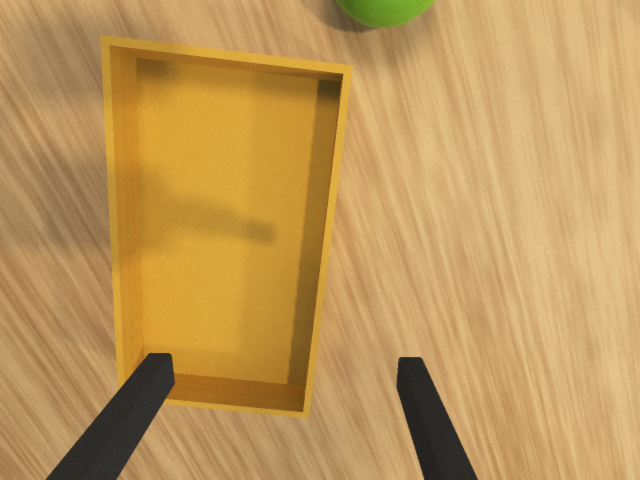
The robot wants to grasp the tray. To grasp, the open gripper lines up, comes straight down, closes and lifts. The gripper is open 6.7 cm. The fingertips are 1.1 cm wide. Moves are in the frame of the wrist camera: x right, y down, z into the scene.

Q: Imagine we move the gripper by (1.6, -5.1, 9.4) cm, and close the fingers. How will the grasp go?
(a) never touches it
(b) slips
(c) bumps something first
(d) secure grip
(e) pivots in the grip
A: d

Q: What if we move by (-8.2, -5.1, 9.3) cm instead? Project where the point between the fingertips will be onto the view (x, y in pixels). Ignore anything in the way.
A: (157, 219)

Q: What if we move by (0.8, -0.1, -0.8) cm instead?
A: (312, 376)

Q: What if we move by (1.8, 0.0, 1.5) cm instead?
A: (340, 352)

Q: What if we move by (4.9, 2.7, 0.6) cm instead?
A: (440, 445)
